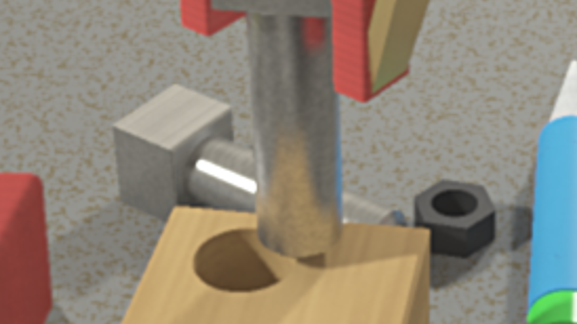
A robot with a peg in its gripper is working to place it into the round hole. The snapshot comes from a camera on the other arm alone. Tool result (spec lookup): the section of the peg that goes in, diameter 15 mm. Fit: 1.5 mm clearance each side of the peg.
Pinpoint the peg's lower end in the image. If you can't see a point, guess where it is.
(300, 238)

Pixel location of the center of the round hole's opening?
(244, 259)

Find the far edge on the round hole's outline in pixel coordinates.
(243, 228)

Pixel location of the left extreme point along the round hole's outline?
(192, 262)

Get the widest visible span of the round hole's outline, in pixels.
104

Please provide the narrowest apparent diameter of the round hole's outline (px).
64

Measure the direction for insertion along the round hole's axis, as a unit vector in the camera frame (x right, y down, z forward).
[-0.01, 0.88, 0.48]

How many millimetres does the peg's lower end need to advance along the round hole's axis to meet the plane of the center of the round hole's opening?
1.7 mm

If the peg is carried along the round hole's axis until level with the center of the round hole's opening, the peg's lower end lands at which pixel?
(301, 246)

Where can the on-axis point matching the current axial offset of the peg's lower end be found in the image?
(244, 251)

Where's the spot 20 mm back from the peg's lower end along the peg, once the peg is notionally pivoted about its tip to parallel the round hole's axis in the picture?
(297, 144)

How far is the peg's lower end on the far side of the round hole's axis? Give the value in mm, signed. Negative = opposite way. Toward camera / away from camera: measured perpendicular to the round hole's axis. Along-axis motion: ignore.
2.5

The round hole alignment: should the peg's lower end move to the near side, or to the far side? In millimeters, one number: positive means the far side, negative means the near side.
-2.5

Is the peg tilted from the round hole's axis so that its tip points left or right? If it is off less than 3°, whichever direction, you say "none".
none

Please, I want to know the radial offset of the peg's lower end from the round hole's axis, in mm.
10.2
